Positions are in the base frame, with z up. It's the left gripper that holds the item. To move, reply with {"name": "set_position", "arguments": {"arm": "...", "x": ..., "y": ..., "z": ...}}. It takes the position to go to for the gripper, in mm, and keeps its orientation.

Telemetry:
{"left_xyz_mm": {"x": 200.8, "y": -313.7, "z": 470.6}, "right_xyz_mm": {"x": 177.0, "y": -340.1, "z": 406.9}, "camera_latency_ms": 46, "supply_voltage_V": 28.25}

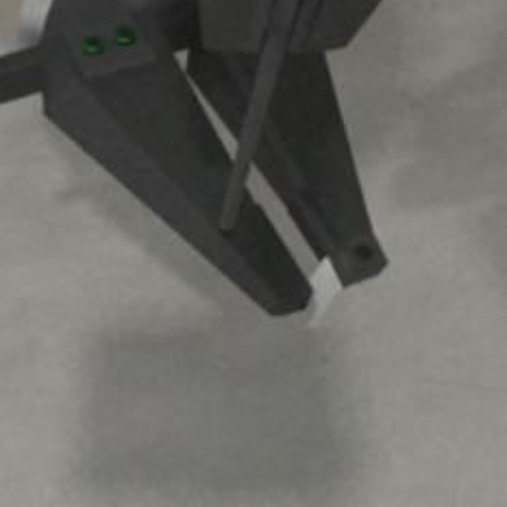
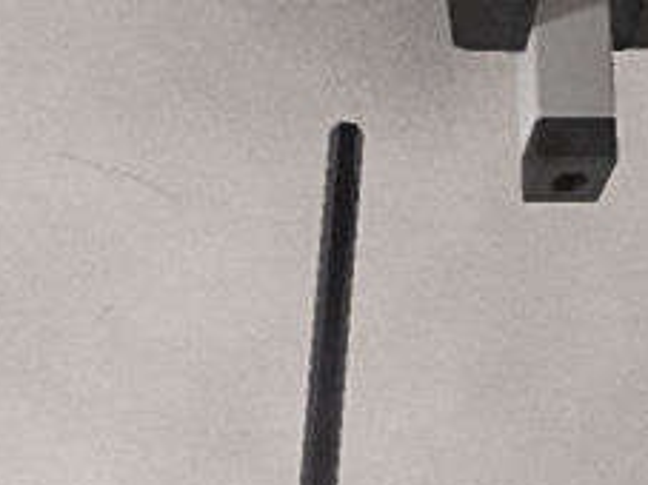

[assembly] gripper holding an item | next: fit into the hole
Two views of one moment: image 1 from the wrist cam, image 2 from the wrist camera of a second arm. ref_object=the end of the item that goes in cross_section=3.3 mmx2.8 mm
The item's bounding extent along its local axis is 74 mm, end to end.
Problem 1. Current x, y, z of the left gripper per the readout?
{"x": 200.8, "y": -313.7, "z": 470.6}
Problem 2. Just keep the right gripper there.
{"name": "set_position", "arguments": {"arm": "right", "x": 177.0, "y": -340.1, "z": 406.9}}
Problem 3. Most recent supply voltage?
28.25 V
